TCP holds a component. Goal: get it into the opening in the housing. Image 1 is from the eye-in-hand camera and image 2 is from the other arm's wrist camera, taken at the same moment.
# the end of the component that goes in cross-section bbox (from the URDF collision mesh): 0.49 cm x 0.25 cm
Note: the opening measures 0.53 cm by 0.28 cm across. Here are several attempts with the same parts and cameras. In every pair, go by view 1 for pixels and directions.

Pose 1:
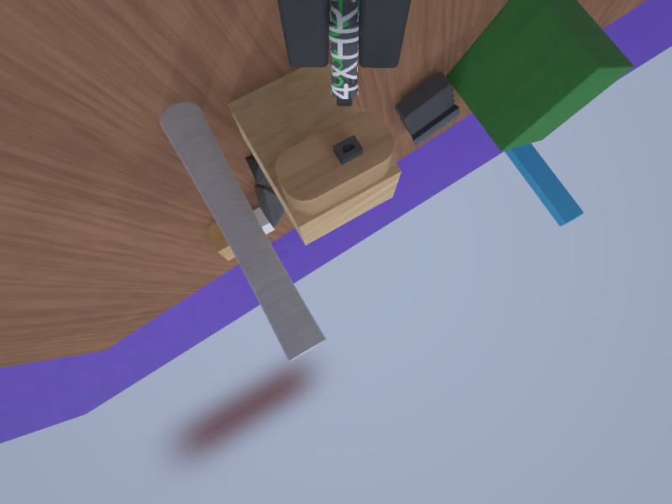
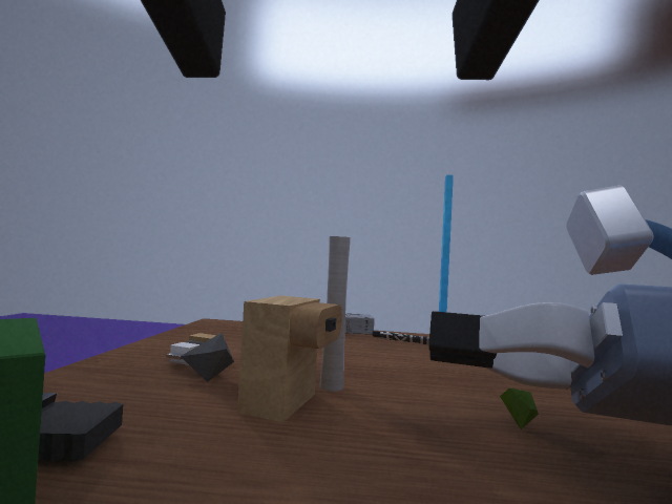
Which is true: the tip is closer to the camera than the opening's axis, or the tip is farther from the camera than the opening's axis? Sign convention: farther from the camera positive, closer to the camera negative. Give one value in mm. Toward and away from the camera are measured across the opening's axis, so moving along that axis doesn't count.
2.4
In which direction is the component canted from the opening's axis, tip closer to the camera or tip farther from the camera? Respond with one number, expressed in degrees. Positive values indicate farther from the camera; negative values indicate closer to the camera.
-0.4
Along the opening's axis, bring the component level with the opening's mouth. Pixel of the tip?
(344, 141)

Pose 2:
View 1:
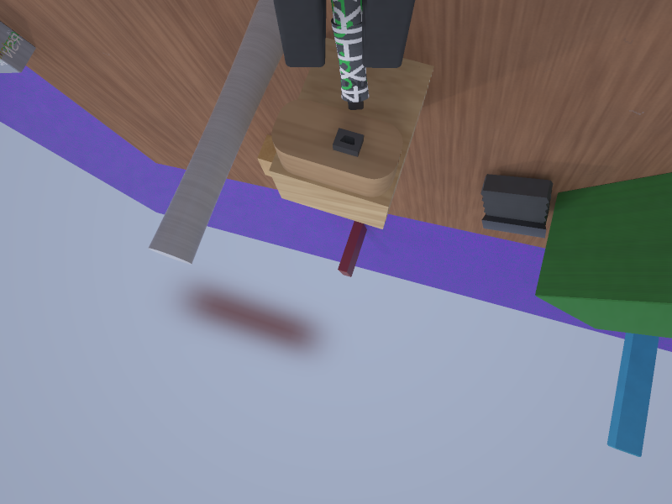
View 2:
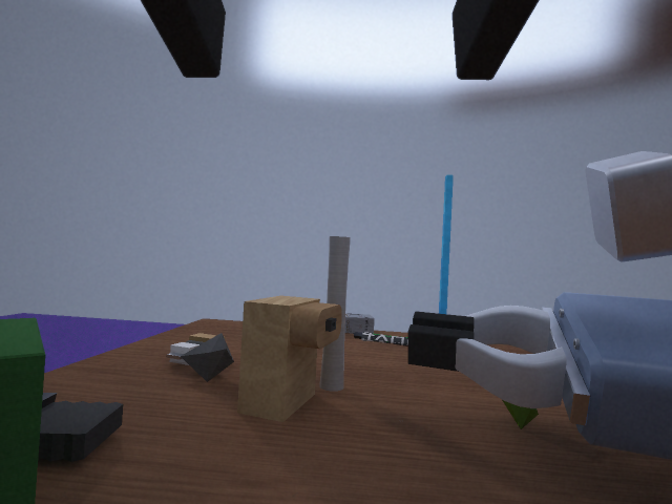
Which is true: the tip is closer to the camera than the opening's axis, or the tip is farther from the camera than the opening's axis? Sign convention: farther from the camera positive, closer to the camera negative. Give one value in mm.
3.9
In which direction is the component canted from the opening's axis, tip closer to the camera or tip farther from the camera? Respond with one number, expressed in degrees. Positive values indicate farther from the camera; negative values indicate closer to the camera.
-2.6
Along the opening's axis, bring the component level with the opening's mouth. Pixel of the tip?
(355, 129)

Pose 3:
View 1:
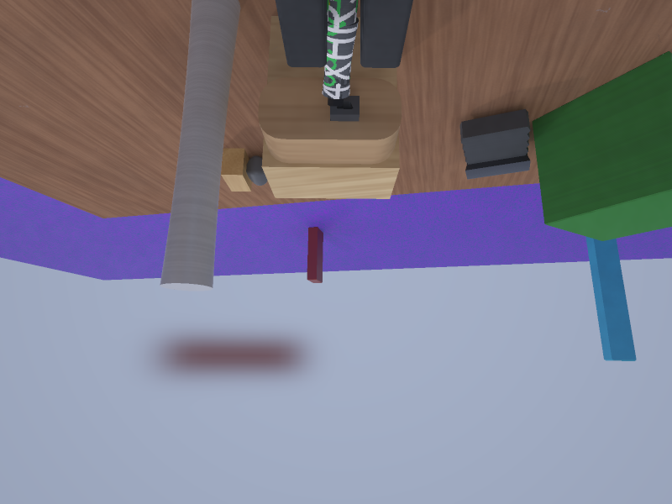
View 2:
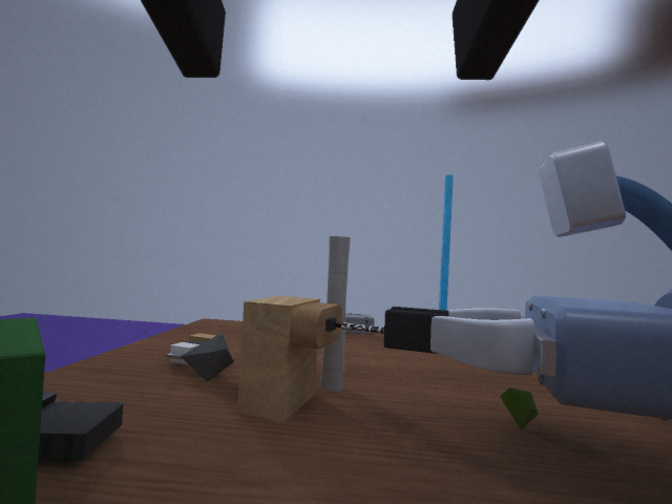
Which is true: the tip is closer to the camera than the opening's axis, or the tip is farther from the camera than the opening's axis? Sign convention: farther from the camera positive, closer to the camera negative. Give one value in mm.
0.4
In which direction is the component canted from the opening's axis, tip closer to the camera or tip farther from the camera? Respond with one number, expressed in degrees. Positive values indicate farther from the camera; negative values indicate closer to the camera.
0.2
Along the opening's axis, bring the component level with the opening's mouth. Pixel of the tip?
(335, 104)

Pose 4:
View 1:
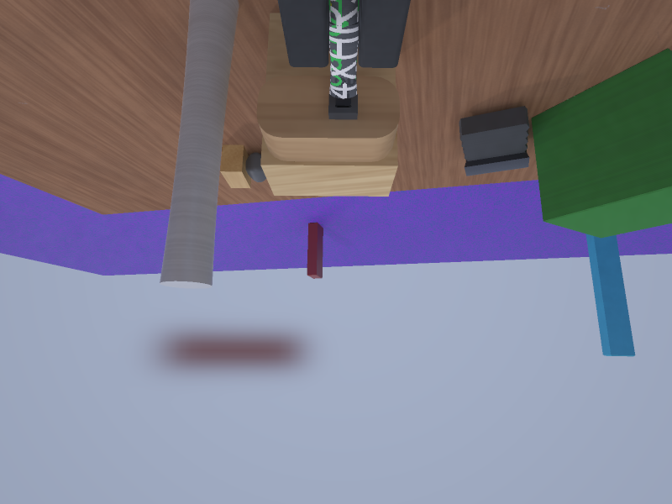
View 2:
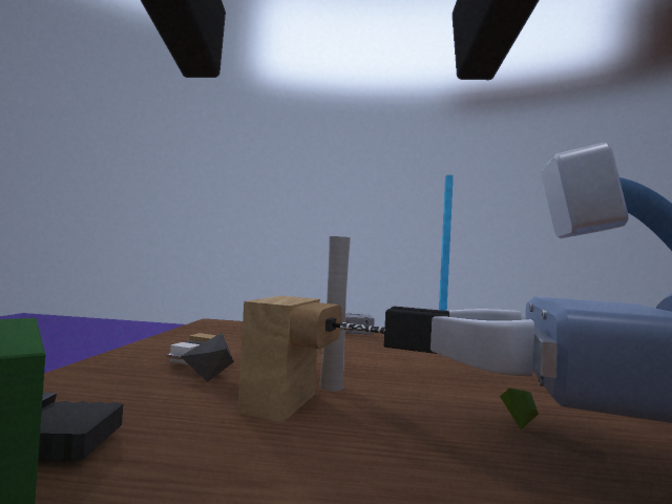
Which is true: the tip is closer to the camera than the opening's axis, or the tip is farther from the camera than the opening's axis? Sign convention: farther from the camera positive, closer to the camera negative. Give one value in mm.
0.0
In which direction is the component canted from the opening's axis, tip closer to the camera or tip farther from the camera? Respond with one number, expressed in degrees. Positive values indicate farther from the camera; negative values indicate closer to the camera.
0.0
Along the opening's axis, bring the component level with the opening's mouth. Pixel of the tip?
(343, 103)
